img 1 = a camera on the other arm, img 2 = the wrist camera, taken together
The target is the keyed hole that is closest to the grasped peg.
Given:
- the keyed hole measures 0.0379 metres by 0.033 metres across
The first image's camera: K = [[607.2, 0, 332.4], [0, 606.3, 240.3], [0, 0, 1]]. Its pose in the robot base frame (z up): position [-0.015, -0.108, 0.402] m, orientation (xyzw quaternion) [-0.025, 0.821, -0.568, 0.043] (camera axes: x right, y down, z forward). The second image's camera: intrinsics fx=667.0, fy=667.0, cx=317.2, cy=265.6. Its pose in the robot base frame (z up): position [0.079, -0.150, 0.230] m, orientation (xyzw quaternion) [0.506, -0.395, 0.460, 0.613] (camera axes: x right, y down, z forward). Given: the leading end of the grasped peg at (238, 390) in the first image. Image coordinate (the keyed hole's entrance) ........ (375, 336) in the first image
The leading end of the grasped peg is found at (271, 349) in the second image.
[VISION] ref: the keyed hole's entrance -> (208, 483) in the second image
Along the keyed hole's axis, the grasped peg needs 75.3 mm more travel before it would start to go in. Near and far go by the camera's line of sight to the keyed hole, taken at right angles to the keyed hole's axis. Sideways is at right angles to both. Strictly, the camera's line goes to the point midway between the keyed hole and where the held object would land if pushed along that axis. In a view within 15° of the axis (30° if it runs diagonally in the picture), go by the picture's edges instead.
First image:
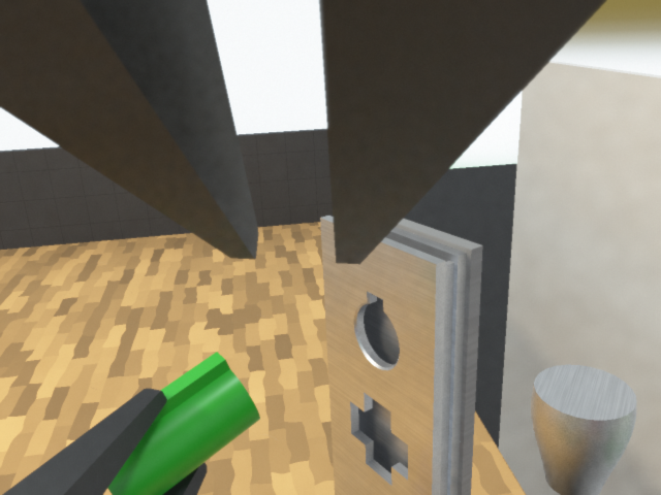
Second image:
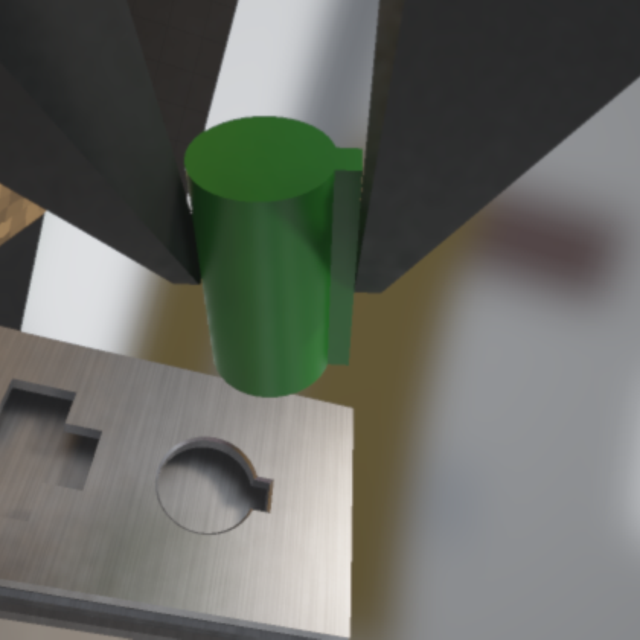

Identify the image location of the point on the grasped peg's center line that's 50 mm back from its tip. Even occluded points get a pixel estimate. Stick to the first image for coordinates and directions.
(132, 467)

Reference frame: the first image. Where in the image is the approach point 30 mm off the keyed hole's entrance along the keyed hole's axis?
(325, 357)

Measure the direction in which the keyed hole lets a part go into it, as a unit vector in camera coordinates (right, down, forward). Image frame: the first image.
[0.81, -0.24, 0.54]

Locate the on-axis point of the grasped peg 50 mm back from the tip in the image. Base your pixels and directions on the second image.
(263, 196)

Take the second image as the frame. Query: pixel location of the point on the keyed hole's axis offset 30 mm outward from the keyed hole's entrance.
(227, 437)

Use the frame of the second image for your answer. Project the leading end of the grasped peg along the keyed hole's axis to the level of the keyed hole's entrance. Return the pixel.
(213, 484)

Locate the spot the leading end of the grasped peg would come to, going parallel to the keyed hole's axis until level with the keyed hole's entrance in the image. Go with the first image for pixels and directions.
(375, 333)

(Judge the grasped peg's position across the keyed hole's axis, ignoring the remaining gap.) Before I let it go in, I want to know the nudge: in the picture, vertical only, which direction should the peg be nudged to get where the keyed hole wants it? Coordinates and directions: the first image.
Down

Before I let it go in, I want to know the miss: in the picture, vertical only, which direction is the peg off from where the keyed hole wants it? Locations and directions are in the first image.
Up

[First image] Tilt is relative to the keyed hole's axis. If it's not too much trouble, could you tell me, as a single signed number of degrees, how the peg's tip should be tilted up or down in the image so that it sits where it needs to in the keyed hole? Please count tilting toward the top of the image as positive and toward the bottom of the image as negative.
-14°

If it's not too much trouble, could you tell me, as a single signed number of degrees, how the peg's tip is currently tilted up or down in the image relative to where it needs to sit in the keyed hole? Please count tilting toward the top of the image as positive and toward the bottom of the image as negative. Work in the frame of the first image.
+14°

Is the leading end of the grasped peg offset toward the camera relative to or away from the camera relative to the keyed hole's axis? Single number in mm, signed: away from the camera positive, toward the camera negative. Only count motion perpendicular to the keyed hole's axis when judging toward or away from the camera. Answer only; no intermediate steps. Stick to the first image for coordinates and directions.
-1.0

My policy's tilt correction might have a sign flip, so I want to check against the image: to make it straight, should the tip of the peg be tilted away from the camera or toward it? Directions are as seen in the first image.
The tip should be tilted away from the camera.

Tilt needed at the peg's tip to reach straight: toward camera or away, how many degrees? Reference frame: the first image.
Away, 10°

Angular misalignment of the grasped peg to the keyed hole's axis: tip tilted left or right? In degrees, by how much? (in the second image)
right, 17°
